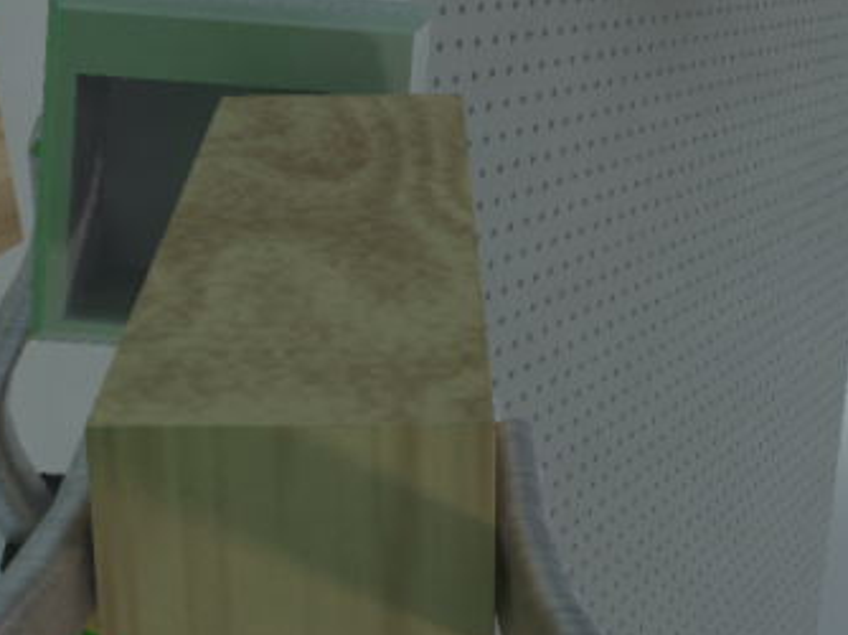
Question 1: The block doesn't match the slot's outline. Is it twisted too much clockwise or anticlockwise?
anticlockwise
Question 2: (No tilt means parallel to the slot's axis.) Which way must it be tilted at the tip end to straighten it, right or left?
left
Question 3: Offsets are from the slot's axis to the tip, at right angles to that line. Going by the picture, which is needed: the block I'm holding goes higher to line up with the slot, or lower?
lower
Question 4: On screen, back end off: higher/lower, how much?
Lower, 9°
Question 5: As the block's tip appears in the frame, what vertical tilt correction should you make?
Tip tilted down
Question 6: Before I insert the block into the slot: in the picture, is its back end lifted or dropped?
Dropped
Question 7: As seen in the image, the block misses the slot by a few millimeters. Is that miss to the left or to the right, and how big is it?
To the right, 22 mm
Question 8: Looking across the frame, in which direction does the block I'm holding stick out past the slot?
To the right.
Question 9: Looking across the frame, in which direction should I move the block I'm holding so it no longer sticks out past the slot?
To the left.
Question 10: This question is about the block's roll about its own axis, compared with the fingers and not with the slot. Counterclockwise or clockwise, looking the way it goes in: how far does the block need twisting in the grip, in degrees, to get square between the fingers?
clockwise, 3 degrees
